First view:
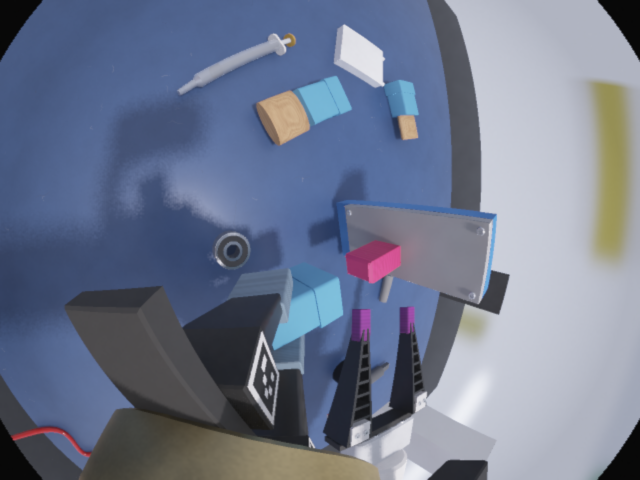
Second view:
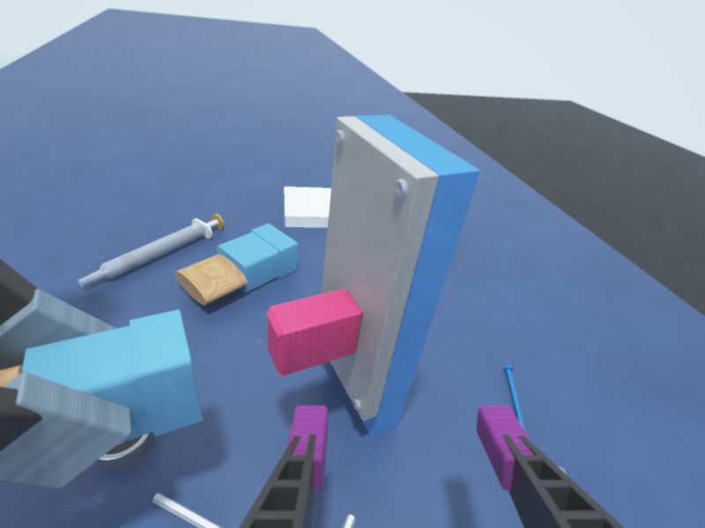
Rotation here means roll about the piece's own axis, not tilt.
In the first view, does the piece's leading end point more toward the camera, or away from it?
Away
